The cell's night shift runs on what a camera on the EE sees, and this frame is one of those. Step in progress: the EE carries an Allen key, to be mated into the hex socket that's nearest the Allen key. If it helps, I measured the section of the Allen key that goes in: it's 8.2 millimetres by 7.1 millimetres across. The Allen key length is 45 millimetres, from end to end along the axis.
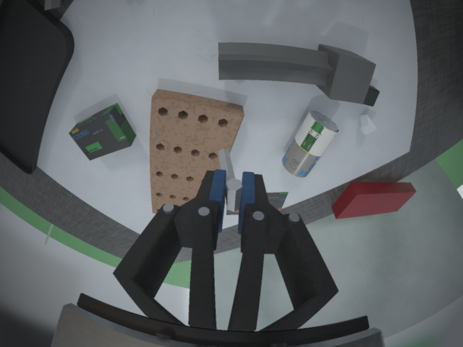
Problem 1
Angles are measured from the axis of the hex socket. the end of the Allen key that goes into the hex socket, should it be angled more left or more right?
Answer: right
